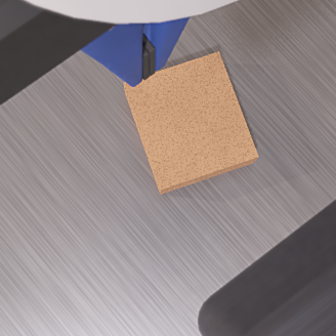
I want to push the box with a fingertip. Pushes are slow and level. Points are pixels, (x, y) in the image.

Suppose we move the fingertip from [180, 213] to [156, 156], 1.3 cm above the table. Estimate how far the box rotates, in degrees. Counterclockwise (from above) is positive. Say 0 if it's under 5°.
-19
